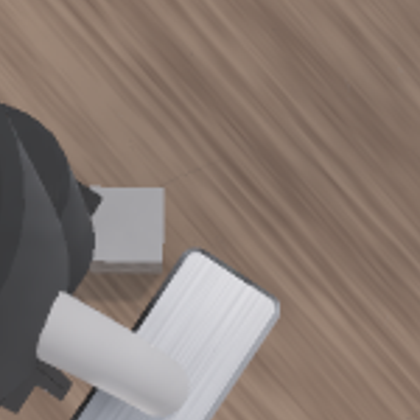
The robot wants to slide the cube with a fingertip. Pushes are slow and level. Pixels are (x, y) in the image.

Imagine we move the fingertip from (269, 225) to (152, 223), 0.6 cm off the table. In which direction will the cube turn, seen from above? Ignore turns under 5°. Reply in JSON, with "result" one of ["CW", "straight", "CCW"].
{"result": "CCW"}
